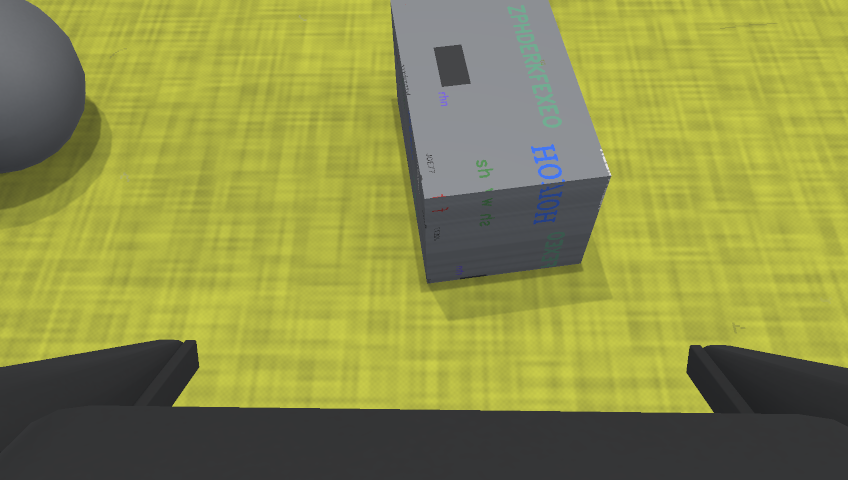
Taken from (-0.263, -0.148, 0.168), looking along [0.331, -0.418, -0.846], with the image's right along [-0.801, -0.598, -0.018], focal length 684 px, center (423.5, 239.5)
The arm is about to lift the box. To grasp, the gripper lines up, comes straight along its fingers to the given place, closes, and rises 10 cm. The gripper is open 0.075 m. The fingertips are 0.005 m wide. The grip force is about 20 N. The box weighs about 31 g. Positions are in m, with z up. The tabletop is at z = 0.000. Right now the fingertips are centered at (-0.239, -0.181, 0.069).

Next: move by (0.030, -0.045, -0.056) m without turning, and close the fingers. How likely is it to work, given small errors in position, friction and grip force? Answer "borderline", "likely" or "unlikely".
unlikely
